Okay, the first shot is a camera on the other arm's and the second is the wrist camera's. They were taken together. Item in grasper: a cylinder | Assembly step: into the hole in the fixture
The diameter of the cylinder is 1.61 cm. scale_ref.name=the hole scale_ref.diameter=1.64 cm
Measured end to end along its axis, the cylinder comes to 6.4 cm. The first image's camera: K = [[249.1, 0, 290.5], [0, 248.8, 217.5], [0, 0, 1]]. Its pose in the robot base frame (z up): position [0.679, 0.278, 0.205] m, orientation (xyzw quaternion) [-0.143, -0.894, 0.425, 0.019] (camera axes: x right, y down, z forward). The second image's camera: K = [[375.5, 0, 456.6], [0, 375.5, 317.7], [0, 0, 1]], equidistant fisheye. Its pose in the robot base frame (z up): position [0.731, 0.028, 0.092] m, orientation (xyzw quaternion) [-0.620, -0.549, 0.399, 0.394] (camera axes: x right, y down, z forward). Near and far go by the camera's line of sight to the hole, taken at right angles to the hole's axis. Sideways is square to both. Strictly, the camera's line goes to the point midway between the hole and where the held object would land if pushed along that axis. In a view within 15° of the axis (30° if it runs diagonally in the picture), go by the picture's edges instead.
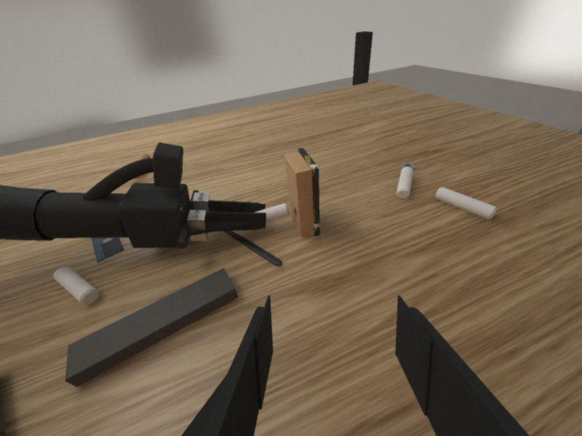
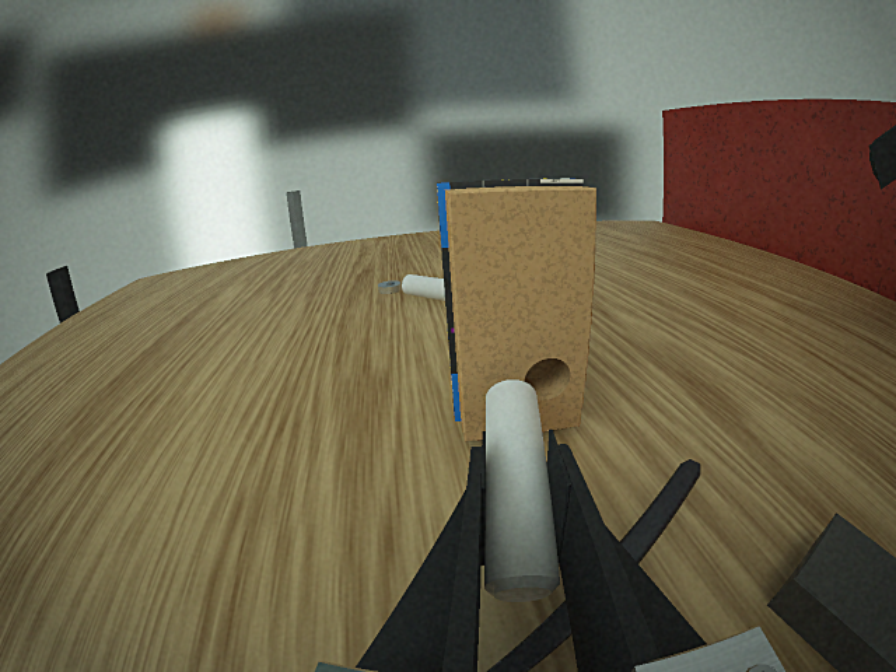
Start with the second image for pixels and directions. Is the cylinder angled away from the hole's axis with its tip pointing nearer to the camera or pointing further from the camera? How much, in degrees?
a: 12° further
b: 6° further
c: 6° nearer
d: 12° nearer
c
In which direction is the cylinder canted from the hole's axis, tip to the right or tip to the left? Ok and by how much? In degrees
11° right
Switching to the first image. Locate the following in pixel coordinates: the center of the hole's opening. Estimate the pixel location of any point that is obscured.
(296, 214)
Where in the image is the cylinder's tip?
(288, 209)
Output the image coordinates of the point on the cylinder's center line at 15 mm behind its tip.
(276, 212)
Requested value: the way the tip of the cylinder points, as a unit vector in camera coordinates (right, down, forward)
[0.96, -0.28, -0.06]
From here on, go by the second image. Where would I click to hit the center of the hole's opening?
(547, 379)
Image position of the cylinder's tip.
(510, 394)
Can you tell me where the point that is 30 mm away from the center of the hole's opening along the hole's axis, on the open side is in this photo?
(578, 435)
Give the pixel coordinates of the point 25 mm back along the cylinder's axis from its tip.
(515, 457)
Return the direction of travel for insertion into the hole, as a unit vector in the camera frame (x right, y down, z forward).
[-0.08, -0.37, 0.93]
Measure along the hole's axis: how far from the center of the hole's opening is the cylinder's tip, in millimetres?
5.4 mm
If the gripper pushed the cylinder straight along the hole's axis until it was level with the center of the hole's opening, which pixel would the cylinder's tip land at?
(507, 385)
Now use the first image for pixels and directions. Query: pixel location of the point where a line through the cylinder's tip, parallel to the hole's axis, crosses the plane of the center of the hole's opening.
(292, 208)
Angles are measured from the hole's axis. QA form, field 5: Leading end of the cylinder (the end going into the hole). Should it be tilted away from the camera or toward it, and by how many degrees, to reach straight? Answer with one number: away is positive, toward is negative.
13°
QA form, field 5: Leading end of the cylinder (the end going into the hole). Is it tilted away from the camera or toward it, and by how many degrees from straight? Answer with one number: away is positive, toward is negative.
-13°
